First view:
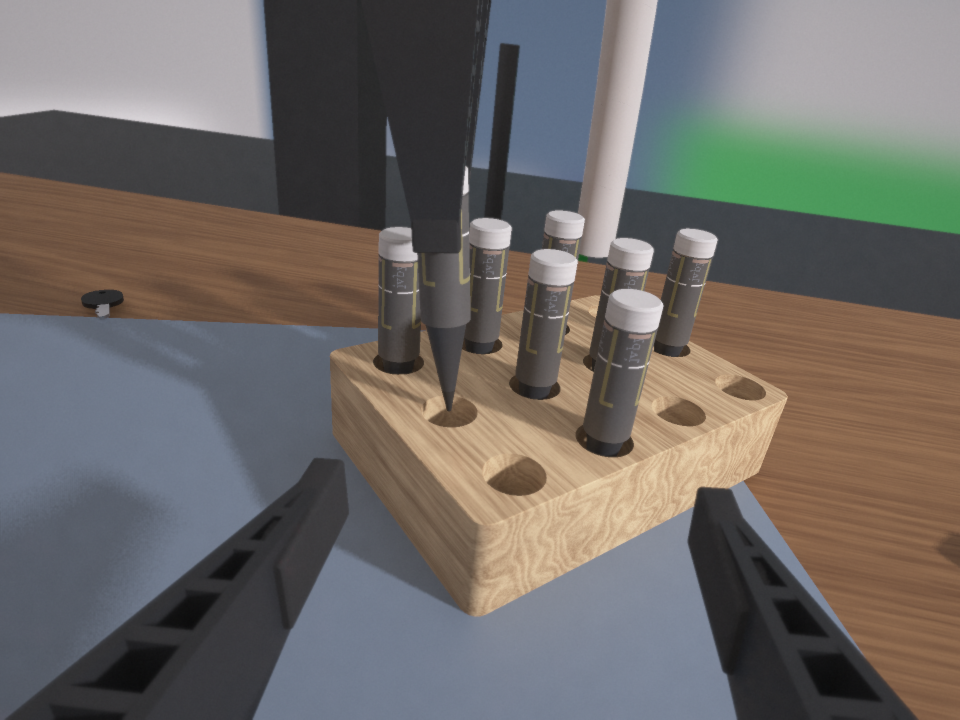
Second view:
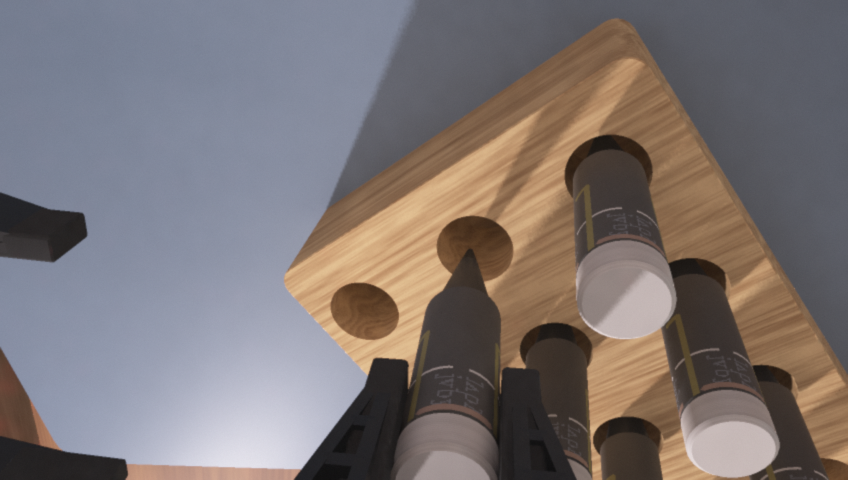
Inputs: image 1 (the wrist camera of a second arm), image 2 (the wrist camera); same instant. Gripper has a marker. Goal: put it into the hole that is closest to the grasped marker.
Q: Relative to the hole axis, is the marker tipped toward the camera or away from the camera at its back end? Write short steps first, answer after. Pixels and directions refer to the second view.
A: Leading end at (470, 251)
50 mm back along its center line: (459, 342)
If it were straight, that would be at (446, 358)
The difference has a component of 17.9 px toward the camera
At about 3.29 px/mm, that's 17.9 / 3.29 = 5.4 mm
Its back end leans asin(5.4 / 50) = 6° that way, so its leading end points away from the camera
So: Toward
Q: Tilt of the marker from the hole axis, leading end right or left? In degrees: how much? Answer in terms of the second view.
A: Left, 3 degrees
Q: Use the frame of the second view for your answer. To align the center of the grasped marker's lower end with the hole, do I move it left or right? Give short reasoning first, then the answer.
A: Leading end at (470, 251), hole at (474, 249)
Gap along the axis ≈ 1.1 mm
Pushed straight in, it lands at (470, 249)
Its miss has a component of 4.2 px left
Scale that way ≈ 3.32 px/mm
Offset = 4.2 / 3.32 = 1.3 mm
So: Right
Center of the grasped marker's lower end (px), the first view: (449, 410)
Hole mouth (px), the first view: (449, 410)
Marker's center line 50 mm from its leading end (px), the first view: (444, 293)
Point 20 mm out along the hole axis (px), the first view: (452, 368)
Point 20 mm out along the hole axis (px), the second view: (466, 286)
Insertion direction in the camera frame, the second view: [0.17, -0.50, 0.85]
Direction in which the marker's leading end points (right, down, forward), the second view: [0.11, -0.41, 0.90]
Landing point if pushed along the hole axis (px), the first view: (448, 412)
